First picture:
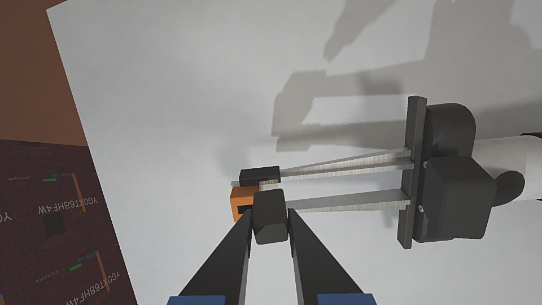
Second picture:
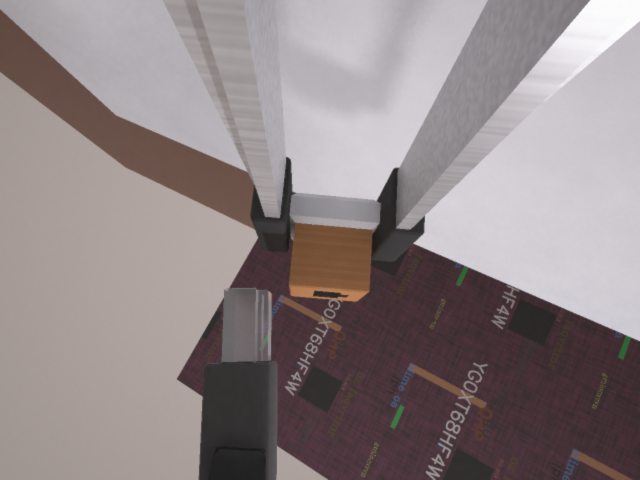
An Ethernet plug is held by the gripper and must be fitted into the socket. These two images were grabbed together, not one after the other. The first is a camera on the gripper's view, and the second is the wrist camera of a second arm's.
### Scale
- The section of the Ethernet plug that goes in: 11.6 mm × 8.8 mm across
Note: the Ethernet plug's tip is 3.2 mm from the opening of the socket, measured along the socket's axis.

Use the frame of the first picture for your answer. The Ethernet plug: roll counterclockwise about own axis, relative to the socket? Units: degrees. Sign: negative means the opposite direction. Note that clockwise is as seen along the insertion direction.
4

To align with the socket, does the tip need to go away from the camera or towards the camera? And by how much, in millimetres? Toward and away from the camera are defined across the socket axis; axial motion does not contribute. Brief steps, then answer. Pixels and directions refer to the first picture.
The first picture: tip at (269, 184), socket at (246, 209)
The second picture: tip at (245, 291), socket at (326, 294)
Let g be the gap along the axis, d the offset away from the first picture's camera, and s the offset to the right in the first picture
s ≈ 13.9 mm
In the first picture it looks -17.4 mm out along the axis: 0.55 g + 0.83 d - 0.06 s = -17.4
In the second picture it looks 0.7 mm out along the axis: 0.99 g + 0.03 d - 0.12 s = 0.7
Solving: g = 3.1 mm, d = -22.0 mm
Final answer: 22.0 mm away

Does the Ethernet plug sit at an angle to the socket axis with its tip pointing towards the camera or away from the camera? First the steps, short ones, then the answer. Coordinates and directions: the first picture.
Tip at (269, 184)
30 mm back along its center line: (270, 215)
If it were straight, that would be at (269, 210)
The difference has a component of 4.6 px away from the camera
At about 1.6 px/mm, that's 4.6 / 1.6 = 2.9 mm
Its tail end leans asin(2.9 / 30) = 6° that way, so its tip points towards the camera
Final answer: Towards

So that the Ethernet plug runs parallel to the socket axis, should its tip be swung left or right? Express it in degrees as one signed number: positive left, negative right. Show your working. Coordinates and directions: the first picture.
Tip at (269, 184)
30 mm back along its center line: (270, 215)
If it were straight, that would be at (269, 210)
The difference has a component of 1.2 px right
At about 1.87 px/mm, that's 1.2 / 1.87 = 0.6 mm
Its tail end leans asin(0.6 / 30) = 1° that way, so its tip points left
Final answer: -1

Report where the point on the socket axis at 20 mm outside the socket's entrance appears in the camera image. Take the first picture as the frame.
(243, 227)

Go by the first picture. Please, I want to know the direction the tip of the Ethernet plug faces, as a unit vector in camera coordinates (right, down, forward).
[-0.02, -0.44, 0.90]

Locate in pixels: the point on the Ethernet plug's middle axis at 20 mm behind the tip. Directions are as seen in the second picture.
(242, 387)

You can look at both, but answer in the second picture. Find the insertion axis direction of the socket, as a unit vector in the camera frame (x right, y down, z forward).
[0.08, -0.96, 0.25]

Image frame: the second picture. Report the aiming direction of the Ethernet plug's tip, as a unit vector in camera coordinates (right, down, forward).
[-0.02, -0.97, 0.25]

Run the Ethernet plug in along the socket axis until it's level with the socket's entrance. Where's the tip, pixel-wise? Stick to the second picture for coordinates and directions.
(247, 277)

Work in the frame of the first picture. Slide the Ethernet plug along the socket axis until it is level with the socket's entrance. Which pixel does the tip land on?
(269, 182)
